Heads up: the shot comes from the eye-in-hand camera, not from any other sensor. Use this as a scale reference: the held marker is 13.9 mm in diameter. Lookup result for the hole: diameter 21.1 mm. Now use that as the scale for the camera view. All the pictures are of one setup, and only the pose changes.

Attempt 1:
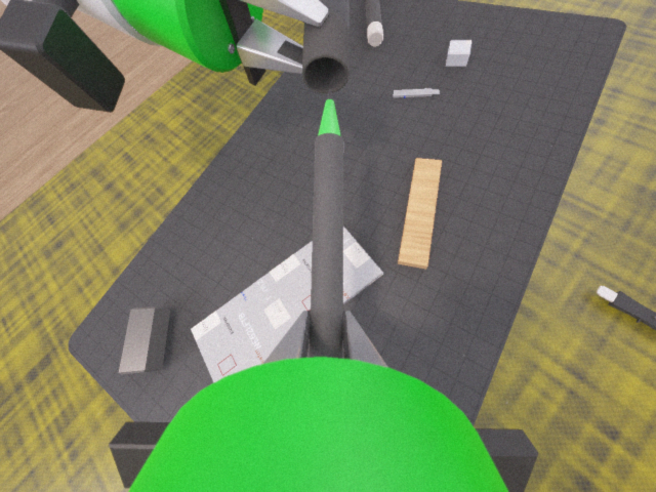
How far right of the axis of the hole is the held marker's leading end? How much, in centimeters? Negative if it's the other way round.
0.2
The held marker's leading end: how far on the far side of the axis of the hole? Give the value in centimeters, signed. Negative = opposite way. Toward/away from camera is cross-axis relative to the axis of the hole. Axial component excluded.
0.3
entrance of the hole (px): (325,76)
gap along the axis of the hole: 0.6 cm

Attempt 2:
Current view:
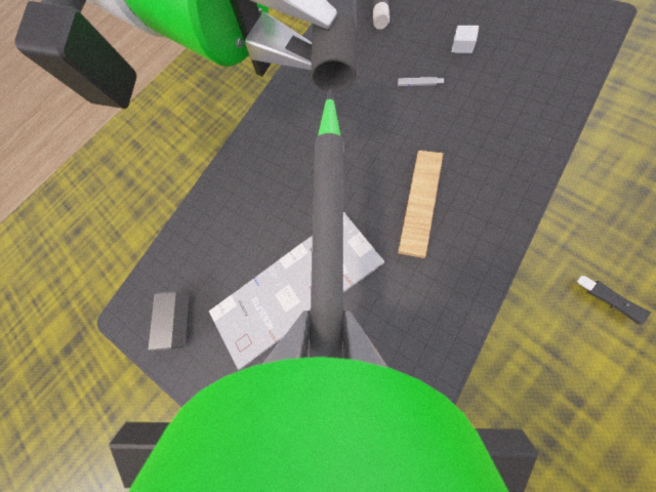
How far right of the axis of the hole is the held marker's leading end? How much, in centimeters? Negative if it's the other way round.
-0.2
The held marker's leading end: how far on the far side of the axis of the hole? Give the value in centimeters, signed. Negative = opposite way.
-0.3
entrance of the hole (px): (333,77)
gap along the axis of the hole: 0.9 cm

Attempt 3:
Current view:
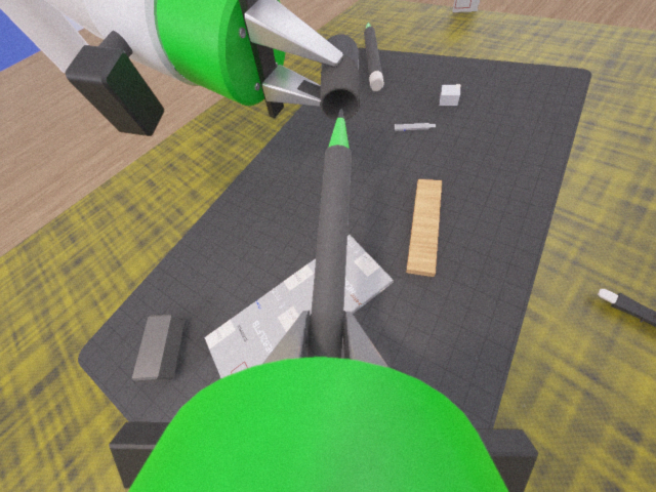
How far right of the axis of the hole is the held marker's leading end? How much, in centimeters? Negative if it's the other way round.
0.1
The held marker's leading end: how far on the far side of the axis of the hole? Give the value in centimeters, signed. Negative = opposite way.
-0.5
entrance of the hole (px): (339,105)
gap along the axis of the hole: 1.0 cm

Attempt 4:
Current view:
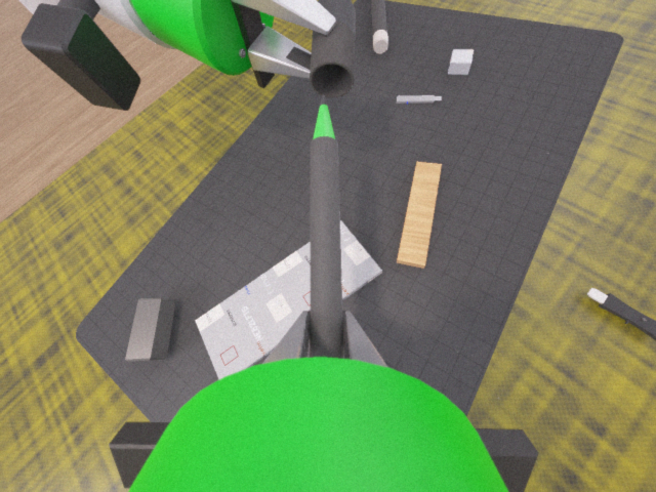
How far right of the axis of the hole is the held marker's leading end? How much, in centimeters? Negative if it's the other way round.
-0.4
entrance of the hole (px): (331,81)
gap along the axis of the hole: 0.9 cm

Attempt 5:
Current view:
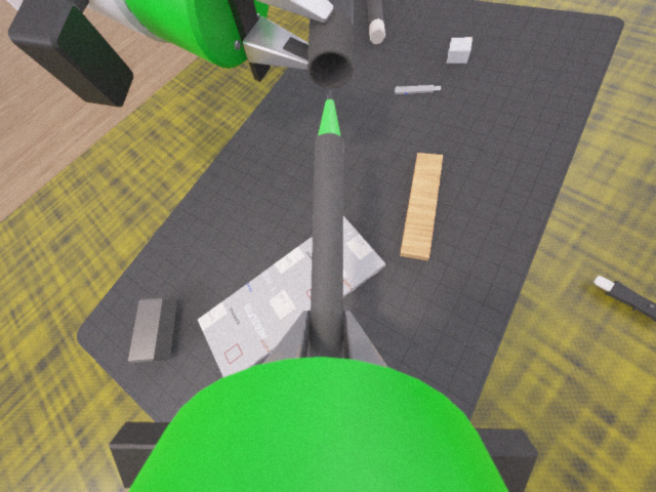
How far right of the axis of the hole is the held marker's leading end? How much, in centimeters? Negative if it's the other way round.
0.0
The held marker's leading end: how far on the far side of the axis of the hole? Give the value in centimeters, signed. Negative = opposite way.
0.0
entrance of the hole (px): (330,71)
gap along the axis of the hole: 1.1 cm

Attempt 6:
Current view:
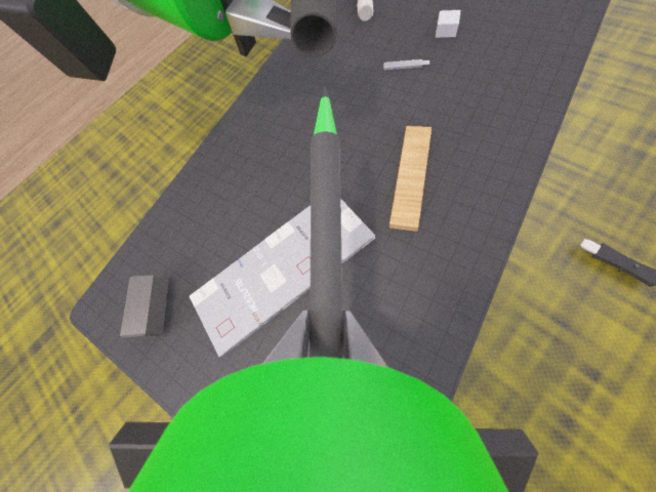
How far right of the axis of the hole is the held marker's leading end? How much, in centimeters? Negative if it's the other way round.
0.6
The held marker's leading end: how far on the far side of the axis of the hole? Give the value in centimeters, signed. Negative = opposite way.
0.2
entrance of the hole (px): (313,36)
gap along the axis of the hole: 2.7 cm

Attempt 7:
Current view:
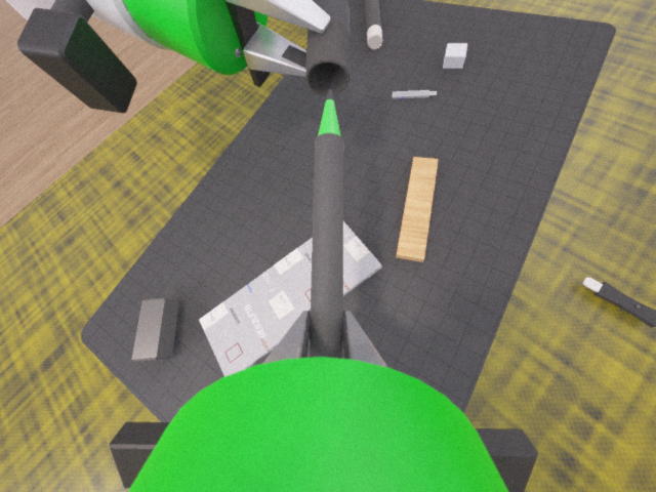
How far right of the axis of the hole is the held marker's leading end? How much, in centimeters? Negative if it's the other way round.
0.1
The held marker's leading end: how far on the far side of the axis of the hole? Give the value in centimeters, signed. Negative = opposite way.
-0.5
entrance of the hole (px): (327,79)
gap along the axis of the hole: 1.1 cm

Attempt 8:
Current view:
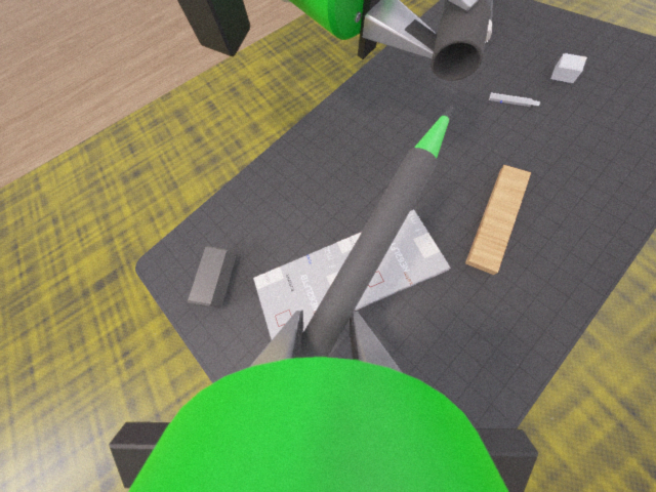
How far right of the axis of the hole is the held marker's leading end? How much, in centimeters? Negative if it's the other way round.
0.2
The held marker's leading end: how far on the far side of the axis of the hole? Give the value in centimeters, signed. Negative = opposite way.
-0.4
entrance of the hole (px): (455,62)
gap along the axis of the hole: 2.9 cm
